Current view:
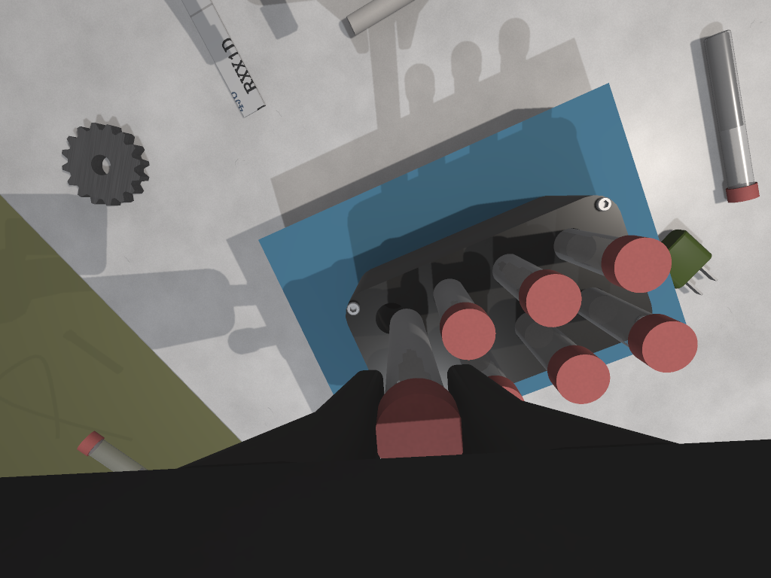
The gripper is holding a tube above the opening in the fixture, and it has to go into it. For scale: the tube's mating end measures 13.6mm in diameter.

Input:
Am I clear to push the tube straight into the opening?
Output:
Not yet. Tilt the tube's back end 4.8 degrees away from the camera, pivoting on its tip. Shift the tube 0.0063 m left and 0.0013 m away from the camera. Then slide it straight in.
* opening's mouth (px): (391, 318)
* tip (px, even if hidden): (406, 324)
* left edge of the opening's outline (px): (375, 318)
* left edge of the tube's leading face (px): (391, 324)
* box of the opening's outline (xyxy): [375, 302, 407, 334]
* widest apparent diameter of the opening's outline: 32 px
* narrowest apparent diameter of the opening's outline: 31 px
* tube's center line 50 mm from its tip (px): (410, 358)
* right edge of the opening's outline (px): (407, 319)
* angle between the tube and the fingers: 5.0 degrees
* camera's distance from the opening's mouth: 19.6 cm
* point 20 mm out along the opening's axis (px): (390, 332)
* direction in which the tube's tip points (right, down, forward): [0.02, -0.12, 0.99]
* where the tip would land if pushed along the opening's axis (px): (406, 316)
